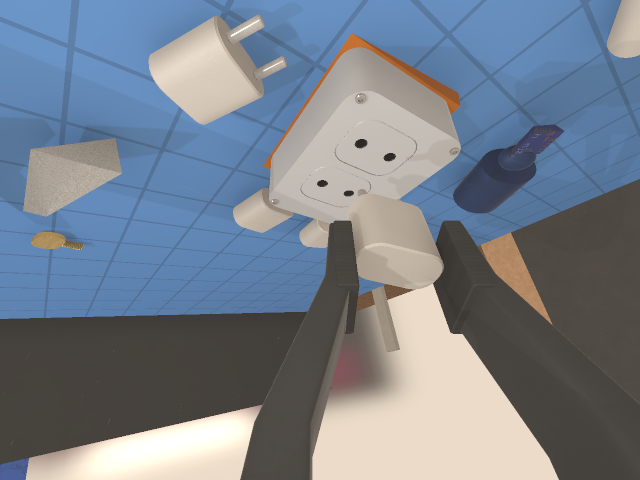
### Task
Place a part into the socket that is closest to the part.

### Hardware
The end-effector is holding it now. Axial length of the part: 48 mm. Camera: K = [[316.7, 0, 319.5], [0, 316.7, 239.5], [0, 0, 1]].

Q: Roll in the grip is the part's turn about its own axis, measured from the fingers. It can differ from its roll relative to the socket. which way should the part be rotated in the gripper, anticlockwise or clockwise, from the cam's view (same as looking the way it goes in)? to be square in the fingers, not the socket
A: anticlockwise
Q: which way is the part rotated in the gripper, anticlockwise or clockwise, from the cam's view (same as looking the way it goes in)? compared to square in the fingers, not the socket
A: clockwise
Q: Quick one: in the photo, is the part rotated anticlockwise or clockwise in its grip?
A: It's rotated clockwise in its grip.
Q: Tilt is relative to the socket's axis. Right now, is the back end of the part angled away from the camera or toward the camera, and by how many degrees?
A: Toward the camera, 20 degrees
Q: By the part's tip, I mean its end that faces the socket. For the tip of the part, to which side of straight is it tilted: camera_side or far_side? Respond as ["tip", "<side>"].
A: ["tip", "far_side"]
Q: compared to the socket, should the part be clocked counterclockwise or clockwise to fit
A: clockwise
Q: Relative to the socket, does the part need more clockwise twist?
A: Yes.
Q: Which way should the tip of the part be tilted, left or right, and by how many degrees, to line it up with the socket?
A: Right, 4 degrees
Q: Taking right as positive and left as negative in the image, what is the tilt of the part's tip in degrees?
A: -4°
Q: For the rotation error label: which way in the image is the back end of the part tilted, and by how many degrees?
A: Right, 4°
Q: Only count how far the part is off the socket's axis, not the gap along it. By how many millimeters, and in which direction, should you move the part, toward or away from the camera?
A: 4.8 mm toward the camera
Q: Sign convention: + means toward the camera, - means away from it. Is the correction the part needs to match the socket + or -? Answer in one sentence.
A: The correction is +.
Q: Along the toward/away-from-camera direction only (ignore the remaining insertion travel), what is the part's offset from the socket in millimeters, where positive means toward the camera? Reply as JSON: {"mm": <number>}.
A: {"mm": -4.8}
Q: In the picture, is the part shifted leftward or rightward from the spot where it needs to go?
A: It's shifted leftward.
